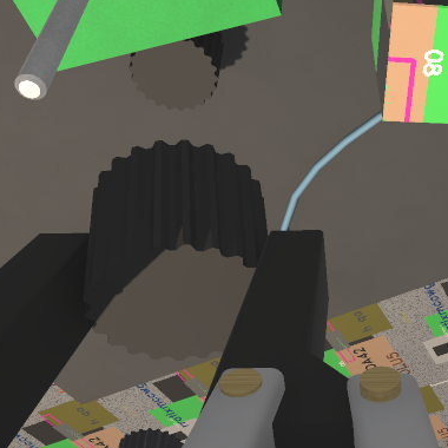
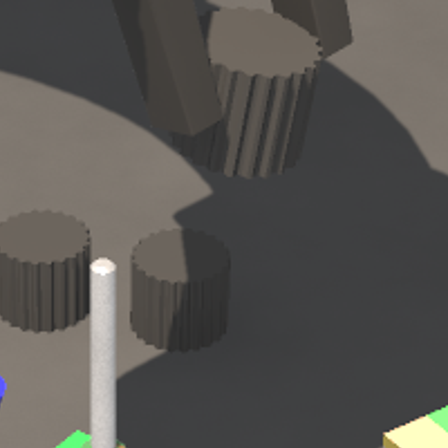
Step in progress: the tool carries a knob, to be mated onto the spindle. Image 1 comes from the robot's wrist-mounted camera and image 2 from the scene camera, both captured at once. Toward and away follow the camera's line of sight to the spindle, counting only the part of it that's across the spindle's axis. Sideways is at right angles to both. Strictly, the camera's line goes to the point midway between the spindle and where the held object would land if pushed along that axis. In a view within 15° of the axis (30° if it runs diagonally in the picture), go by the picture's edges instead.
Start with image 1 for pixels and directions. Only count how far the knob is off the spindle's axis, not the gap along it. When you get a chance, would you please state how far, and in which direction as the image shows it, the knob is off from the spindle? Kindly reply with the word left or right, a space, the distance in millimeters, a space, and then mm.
right 29.5 mm
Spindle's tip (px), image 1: (29, 89)
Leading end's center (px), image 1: (181, 203)
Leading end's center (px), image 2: (235, 141)
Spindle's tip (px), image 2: (103, 263)
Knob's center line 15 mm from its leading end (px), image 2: (247, 79)
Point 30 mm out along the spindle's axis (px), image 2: (103, 141)
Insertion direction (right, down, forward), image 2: [0.00, 0.74, 0.68]
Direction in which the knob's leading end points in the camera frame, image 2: [-0.14, 0.73, 0.67]
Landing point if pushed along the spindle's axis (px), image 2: (231, 236)
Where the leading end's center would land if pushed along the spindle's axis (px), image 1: (195, 127)
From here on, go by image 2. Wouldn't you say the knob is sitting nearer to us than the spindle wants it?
No
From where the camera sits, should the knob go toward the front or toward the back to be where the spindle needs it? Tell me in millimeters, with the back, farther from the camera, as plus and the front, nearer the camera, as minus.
-11.1 mm
